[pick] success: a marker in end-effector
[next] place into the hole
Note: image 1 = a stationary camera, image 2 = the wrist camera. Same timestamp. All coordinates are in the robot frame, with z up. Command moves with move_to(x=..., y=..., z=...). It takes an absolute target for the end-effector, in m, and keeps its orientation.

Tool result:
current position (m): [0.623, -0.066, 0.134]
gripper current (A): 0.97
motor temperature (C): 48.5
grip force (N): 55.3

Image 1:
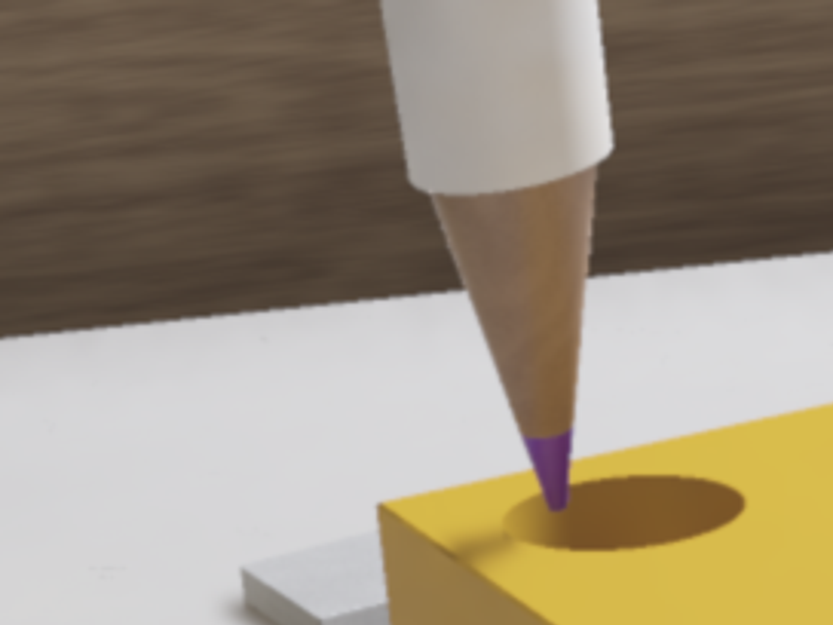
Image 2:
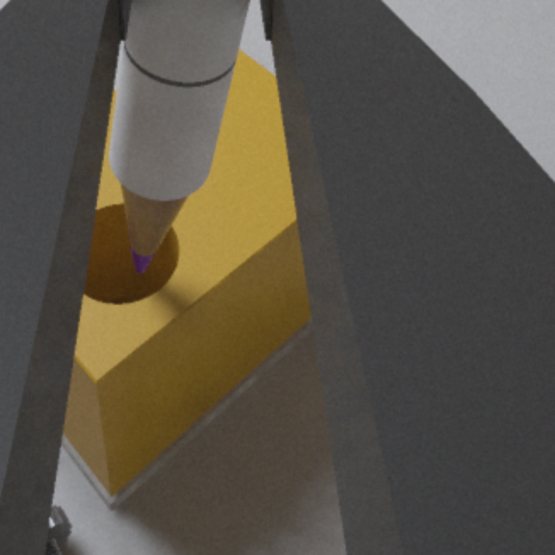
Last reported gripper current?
0.97 A
